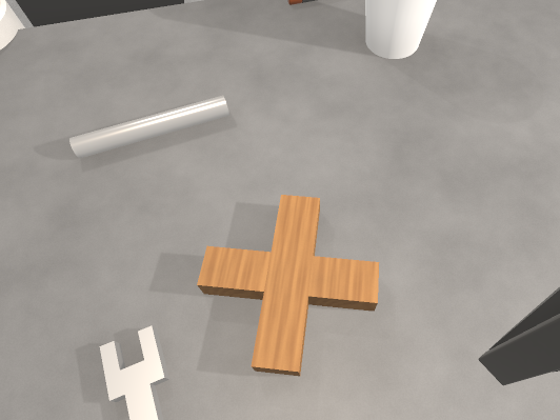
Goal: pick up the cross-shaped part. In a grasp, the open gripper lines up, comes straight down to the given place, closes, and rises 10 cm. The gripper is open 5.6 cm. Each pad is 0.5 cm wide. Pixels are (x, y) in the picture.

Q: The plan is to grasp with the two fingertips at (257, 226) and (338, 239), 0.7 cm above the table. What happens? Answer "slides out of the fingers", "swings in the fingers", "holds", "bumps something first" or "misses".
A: holds
